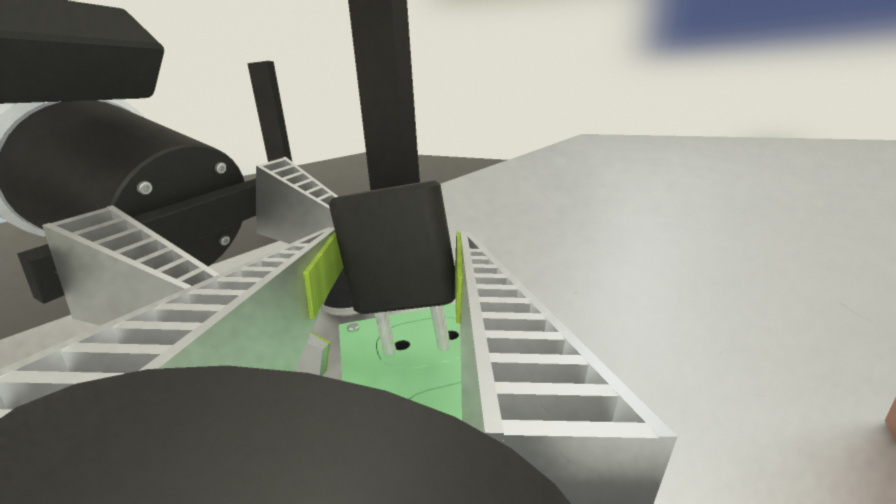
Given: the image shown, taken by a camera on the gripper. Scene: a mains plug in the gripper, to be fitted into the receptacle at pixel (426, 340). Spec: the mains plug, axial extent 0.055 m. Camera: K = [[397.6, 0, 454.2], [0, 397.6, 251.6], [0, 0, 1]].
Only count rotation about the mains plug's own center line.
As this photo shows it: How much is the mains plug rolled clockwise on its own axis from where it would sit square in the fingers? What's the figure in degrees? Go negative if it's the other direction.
9
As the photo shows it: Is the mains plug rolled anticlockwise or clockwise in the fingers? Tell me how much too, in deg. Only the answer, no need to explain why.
9° clockwise
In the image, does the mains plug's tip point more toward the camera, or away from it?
away
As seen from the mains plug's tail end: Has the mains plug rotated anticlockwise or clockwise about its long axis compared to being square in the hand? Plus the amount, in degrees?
9° clockwise
